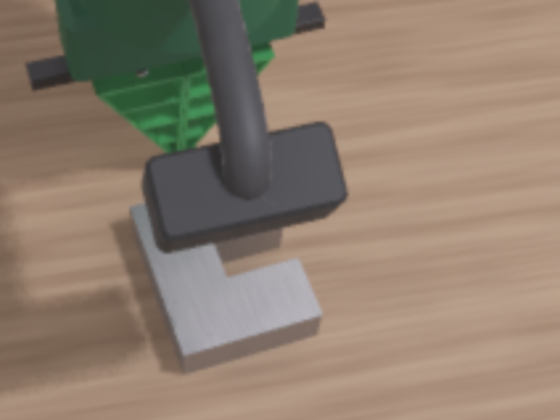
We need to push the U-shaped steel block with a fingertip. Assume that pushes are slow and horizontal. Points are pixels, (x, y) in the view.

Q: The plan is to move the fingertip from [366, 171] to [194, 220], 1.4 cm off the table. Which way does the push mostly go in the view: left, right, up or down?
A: left

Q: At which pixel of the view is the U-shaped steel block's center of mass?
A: [218, 272]

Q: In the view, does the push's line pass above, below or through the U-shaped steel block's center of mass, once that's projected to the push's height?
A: Above it

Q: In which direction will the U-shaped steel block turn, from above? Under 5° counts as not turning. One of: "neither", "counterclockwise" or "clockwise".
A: counterclockwise
